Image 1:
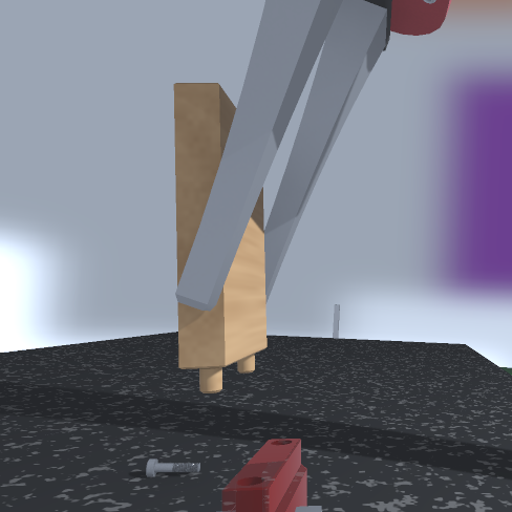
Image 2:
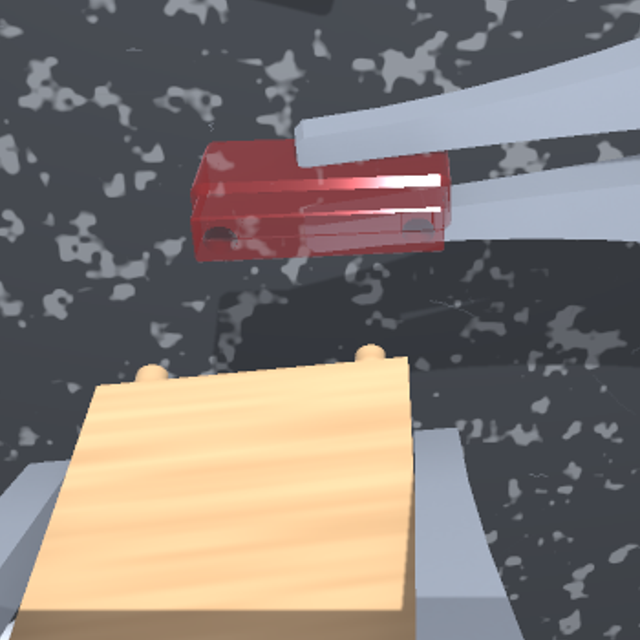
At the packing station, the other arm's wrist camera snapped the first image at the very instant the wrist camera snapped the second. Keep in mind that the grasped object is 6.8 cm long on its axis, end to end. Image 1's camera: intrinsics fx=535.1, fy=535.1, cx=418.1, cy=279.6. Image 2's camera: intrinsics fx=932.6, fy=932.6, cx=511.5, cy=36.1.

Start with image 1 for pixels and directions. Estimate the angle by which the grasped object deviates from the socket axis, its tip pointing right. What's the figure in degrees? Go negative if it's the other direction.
1
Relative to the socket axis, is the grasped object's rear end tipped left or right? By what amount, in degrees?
1° left
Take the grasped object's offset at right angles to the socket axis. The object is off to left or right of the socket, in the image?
Left
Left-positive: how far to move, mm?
-9 mm
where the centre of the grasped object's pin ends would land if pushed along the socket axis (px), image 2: (276,289)
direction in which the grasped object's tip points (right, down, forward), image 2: [-0.14, -0.42, 0.90]
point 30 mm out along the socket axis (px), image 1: (267,332)
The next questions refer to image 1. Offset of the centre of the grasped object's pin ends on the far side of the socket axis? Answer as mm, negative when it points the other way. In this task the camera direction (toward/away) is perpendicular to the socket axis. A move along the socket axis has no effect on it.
11
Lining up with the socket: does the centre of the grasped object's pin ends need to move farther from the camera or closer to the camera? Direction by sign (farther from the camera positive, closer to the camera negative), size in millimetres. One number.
-11
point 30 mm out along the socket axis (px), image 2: (304,363)
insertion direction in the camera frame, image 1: [0.02, 1.00, -0.06]
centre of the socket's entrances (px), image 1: (267,459)
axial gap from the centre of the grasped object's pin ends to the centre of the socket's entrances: 18 mm
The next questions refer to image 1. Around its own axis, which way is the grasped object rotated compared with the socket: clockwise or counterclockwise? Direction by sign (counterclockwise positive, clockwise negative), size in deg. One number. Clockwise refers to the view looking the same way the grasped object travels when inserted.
1
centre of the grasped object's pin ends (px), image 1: (230,381)
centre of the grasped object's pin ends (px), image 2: (263,363)
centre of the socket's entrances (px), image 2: (320,236)
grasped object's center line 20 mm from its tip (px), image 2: (248,469)
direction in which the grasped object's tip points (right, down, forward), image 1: [0.03, 1.00, -0.03]
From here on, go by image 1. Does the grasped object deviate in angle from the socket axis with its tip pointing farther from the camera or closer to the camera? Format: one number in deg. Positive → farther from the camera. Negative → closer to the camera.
1
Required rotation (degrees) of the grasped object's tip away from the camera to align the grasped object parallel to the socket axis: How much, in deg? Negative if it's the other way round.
-1
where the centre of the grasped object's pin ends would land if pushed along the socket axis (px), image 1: (231,452)
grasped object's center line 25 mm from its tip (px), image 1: (228,282)
